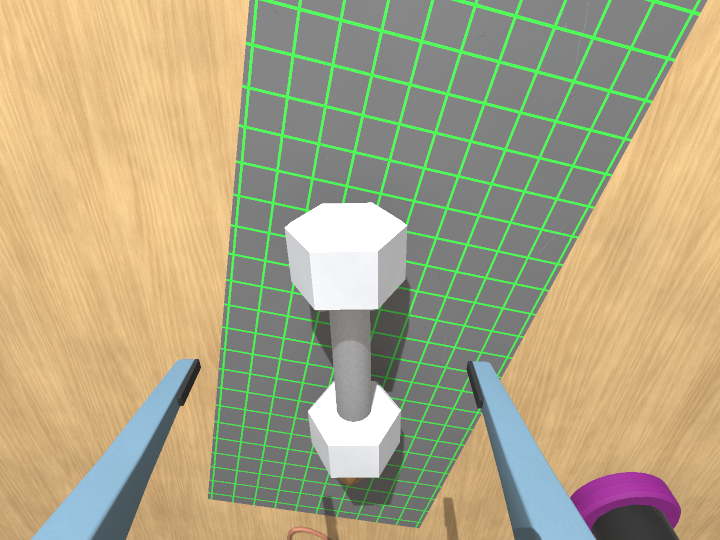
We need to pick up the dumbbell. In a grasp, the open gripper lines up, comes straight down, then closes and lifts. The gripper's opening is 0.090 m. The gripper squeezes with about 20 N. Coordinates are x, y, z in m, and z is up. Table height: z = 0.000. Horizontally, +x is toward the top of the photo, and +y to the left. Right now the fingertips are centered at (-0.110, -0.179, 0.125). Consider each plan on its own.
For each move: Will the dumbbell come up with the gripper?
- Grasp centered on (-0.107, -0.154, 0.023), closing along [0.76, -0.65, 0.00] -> No
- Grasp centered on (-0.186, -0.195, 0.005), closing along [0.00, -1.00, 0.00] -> Yes
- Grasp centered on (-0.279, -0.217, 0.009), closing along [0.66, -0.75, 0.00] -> No
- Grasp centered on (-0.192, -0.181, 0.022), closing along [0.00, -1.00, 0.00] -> Yes
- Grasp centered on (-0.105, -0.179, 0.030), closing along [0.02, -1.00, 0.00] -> No
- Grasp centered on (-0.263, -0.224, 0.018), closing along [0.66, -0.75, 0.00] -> No
